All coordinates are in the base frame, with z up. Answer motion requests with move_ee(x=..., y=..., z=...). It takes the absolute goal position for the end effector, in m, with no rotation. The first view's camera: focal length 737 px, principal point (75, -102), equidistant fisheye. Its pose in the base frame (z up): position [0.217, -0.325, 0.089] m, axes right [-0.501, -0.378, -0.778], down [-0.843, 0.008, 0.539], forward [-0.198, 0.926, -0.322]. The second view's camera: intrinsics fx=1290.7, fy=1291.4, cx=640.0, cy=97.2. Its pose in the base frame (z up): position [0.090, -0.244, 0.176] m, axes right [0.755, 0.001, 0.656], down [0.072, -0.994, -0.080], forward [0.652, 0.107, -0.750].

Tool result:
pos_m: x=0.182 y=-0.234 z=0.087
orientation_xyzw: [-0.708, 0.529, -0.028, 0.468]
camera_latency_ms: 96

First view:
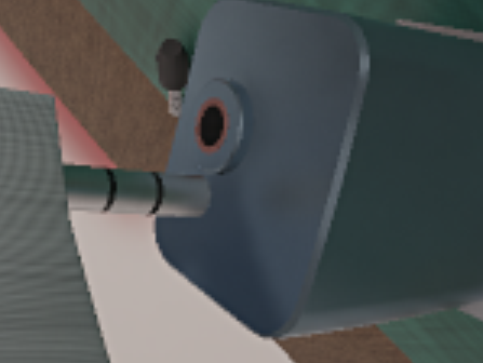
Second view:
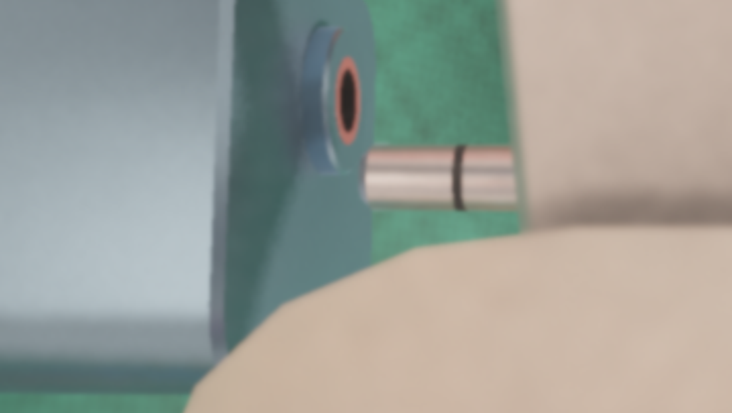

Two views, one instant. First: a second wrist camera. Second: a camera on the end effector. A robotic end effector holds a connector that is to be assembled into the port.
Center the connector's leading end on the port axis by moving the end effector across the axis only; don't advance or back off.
move_ee(x=0.188, y=-0.226, z=0.080)
